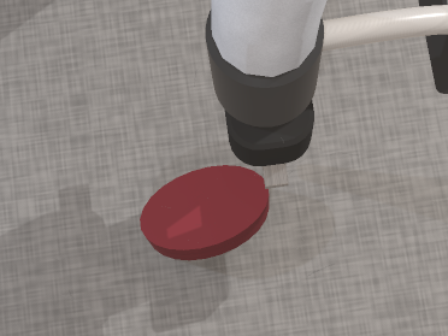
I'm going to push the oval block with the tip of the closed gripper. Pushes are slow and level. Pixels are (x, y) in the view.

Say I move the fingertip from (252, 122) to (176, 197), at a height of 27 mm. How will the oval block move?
It slides, and turns counterclockwise by about 20° (seen from above).
